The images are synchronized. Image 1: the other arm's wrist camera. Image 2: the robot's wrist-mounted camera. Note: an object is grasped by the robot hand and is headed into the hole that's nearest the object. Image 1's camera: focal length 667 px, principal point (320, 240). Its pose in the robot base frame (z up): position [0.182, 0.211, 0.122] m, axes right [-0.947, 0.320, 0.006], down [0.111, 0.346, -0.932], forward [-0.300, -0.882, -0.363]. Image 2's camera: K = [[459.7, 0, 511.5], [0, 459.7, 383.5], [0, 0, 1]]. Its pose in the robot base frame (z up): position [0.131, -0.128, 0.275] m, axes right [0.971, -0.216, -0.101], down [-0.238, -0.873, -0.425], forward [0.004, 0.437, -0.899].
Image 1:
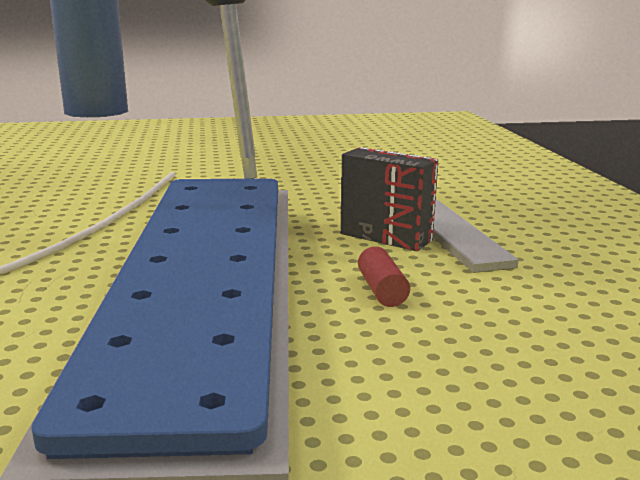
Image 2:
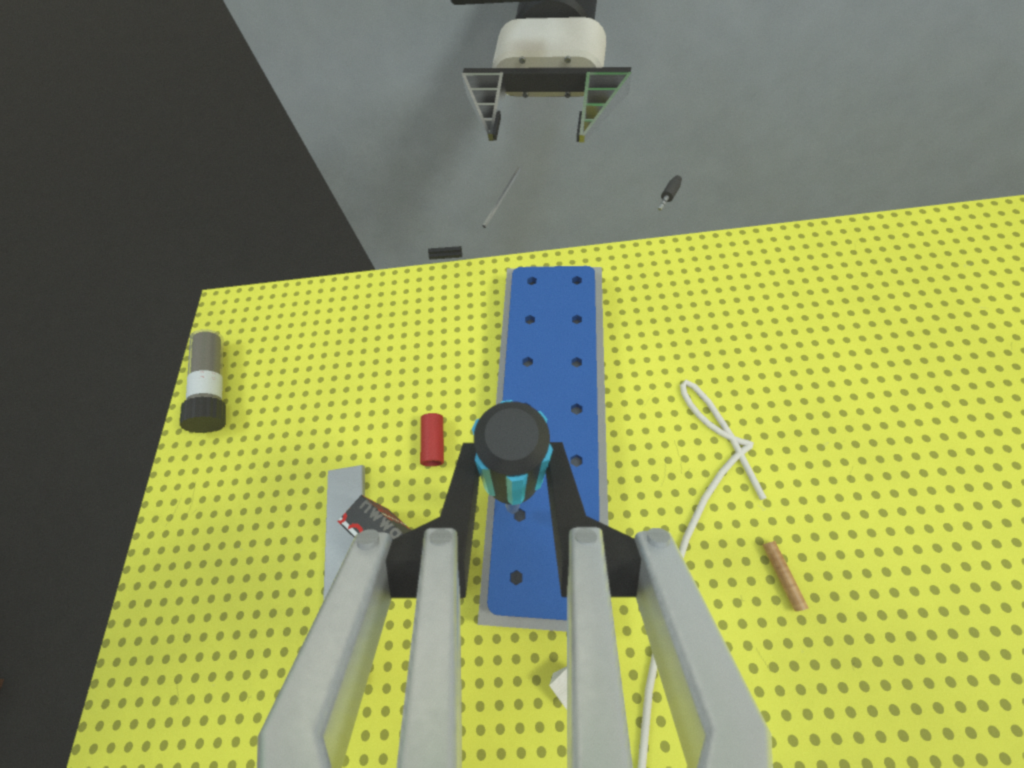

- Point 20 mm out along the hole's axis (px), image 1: (245, 165)
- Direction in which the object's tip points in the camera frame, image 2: [0.00, 0.39, 0.92]
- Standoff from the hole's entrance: 14.7 mm
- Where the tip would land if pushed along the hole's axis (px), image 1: (251, 207)
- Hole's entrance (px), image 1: (247, 207)
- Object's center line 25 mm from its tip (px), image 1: (243, 123)

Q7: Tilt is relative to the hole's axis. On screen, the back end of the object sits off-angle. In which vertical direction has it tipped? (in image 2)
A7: Down
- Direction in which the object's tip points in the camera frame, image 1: [0.10, 0.94, 0.33]

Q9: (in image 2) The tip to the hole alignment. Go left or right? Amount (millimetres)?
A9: 2.2 mm right
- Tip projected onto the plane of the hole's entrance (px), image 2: (515, 512)
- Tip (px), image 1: (250, 177)
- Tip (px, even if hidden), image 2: (512, 507)

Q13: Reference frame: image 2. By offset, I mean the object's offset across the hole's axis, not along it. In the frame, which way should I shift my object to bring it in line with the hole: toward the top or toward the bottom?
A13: bottom

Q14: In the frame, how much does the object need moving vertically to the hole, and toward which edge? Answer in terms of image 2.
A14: 1.4 mm, toward the bottom edge

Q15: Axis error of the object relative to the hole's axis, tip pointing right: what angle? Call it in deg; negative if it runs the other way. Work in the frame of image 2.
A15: -6

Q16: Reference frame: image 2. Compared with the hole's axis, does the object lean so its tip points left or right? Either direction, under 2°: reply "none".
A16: Left
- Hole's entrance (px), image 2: (519, 515)
